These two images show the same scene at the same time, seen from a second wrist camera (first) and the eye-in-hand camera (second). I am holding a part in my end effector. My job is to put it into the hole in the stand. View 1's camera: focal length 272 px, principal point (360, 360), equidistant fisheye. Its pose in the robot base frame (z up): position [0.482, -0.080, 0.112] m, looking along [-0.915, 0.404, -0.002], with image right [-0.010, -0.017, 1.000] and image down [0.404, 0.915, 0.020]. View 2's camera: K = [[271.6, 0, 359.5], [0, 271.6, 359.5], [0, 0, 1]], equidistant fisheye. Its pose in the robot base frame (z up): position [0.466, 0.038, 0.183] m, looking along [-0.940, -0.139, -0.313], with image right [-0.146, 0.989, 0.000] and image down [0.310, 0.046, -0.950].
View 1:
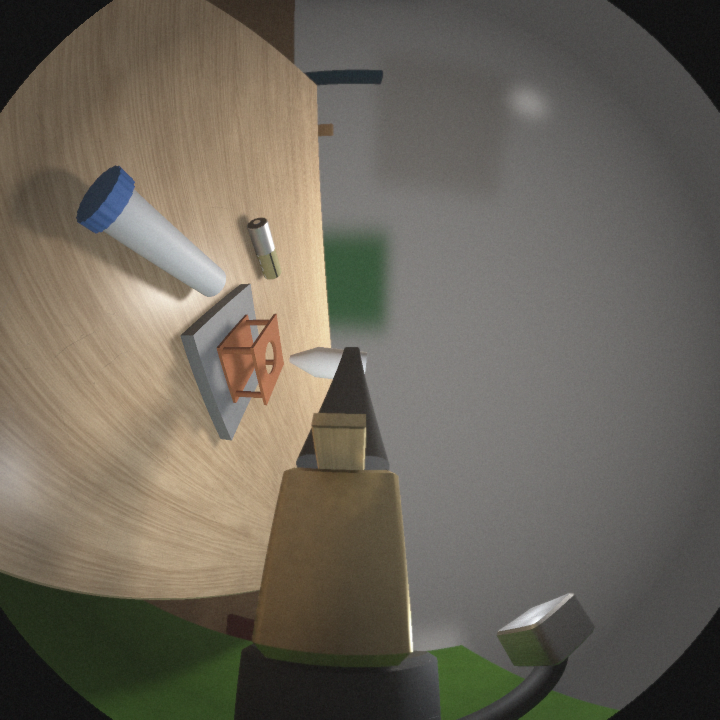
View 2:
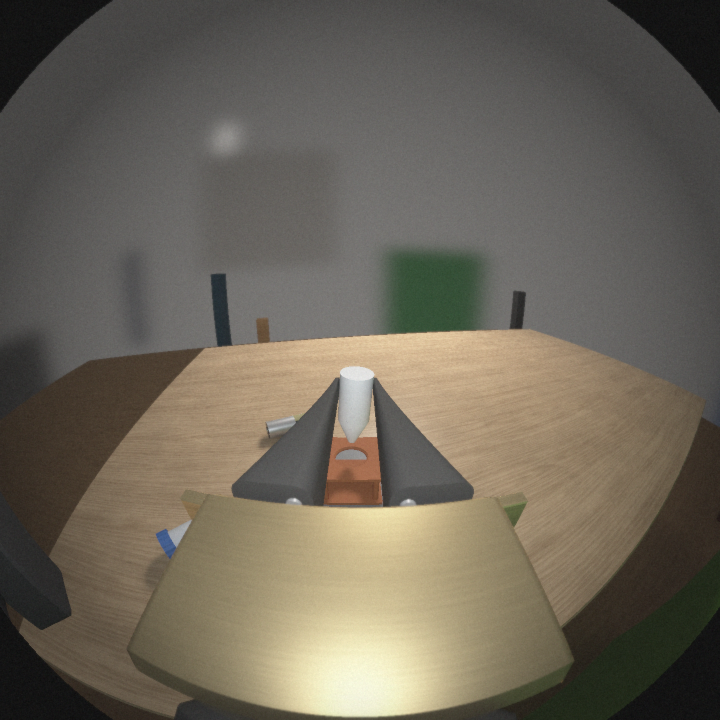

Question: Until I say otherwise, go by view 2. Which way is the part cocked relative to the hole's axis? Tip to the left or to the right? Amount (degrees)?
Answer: left, 4°

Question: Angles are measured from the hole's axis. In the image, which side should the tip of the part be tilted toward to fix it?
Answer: Right

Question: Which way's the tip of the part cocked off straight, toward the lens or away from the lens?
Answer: Away

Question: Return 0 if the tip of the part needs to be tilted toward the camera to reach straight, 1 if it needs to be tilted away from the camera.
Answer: 0

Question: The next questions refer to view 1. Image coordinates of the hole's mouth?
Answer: (271, 357)

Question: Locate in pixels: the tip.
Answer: (290, 358)

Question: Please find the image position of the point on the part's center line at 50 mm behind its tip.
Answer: (353, 366)

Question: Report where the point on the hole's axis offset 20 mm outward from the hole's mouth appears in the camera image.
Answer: (295, 358)

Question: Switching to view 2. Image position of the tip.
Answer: (351, 440)

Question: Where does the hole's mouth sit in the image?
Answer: (351, 456)

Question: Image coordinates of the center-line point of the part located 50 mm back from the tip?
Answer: (356, 385)

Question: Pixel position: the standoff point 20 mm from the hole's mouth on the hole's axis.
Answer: (350, 436)

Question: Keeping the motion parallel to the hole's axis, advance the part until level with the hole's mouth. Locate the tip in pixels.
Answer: (352, 456)

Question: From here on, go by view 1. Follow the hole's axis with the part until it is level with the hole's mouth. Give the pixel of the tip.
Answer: (271, 358)
